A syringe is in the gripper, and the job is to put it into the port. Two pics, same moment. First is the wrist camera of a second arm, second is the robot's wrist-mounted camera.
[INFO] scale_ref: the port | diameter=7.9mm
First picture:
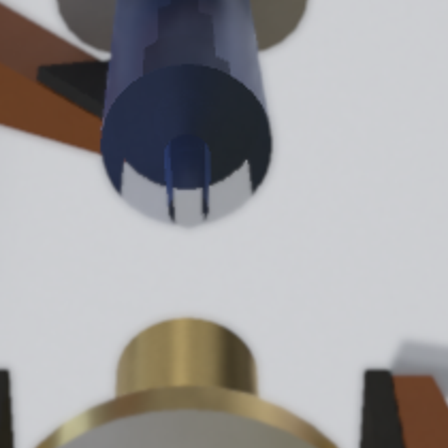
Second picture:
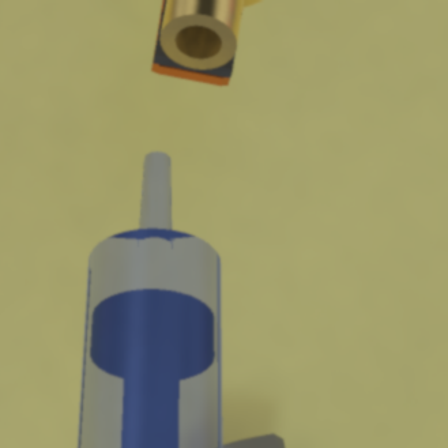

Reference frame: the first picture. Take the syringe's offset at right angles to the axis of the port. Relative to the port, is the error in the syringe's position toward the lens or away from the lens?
Toward the lens
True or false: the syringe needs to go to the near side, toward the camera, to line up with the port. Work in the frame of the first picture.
False
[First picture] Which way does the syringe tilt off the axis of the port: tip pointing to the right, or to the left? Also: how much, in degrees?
Right, 1°
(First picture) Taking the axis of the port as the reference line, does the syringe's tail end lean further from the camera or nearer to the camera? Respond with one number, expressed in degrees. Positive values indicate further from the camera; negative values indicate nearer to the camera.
7
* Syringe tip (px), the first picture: [188, 210]
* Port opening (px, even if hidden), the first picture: [186, 377]
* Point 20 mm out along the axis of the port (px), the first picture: [186, 262]
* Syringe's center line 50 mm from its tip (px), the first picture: [184, 65]
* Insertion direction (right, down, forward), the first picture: [0.00, 0.48, -0.88]
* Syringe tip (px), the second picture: [157, 159]
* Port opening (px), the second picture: [198, 42]
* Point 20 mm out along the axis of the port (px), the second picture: [182, 137]
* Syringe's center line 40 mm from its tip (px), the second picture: [151, 395]
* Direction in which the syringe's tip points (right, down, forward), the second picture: [0.04, -0.88, 0.47]
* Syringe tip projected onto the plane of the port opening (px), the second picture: [179, 39]
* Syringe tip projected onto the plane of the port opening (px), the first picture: [188, 347]
